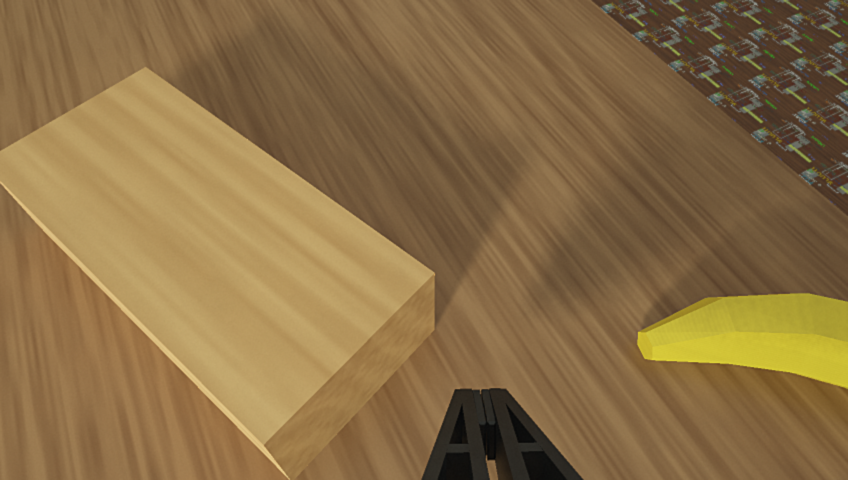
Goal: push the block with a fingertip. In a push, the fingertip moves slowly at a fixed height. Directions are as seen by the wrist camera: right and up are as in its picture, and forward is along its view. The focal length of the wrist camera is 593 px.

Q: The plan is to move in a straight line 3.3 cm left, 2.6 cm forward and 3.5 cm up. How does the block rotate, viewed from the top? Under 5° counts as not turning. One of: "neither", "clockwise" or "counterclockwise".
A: counterclockwise

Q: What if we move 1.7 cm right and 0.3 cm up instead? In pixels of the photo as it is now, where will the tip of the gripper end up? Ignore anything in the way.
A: (552, 394)

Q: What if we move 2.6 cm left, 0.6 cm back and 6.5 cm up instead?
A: (369, 127)

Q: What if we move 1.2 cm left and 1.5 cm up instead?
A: (431, 344)

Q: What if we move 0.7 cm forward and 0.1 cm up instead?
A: (477, 396)
